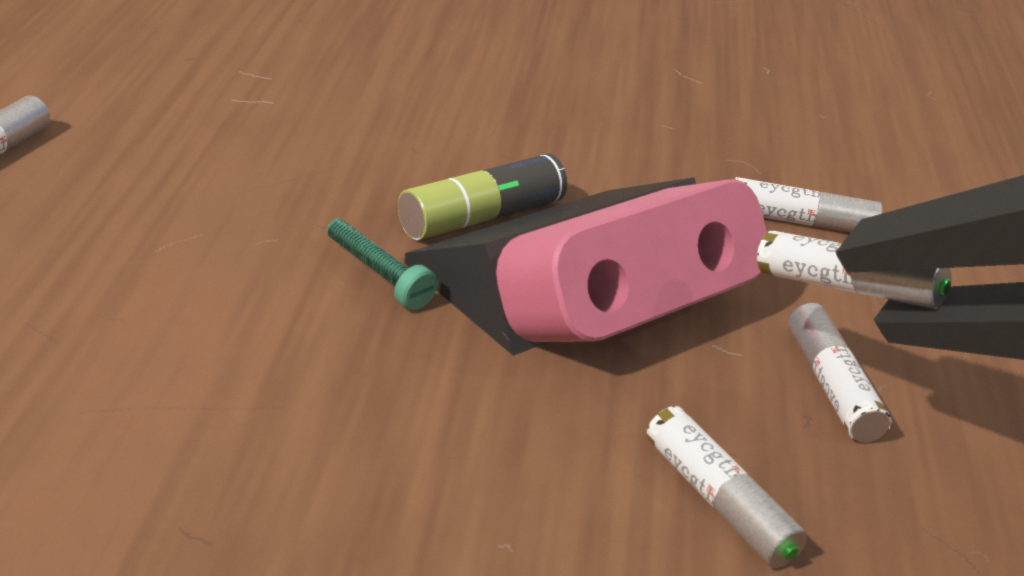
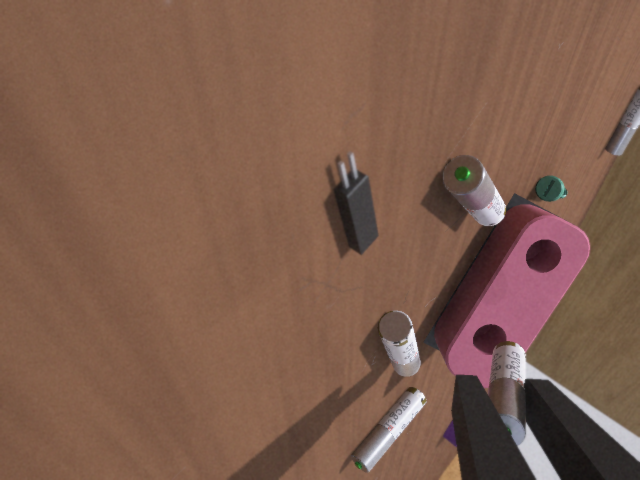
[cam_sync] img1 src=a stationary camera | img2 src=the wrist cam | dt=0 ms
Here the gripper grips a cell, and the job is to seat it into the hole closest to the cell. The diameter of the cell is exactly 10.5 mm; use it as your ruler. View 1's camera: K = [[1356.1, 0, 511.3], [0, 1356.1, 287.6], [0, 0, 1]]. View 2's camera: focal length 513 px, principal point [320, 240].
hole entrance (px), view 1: [716, 246]
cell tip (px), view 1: [767, 251]
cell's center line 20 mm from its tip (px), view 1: [843, 266]
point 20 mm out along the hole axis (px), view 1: [774, 241]
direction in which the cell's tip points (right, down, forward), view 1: [-0.76, -0.19, 0.62]
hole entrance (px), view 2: [489, 339]
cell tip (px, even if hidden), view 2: [509, 354]
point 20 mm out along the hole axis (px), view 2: [507, 364]
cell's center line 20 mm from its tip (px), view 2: [507, 384]
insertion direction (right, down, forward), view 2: [0.02, -0.24, 0.97]
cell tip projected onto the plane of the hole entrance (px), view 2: [490, 329]
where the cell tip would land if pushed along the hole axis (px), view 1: [707, 256]

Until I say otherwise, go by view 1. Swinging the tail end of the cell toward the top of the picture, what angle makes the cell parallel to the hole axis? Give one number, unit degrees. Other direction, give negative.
14

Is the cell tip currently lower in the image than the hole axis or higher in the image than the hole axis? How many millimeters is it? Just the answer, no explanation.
2.4 mm lower

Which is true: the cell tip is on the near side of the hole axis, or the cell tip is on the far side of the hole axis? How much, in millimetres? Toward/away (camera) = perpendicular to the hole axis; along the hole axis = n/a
3.3 mm to the near side

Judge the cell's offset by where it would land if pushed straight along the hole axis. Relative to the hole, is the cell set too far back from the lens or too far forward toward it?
Too far forward toward the lens, 3.3 mm.

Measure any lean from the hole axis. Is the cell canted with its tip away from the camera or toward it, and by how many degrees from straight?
Tip toward the camera, 14°

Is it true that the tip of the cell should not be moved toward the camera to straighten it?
Yes
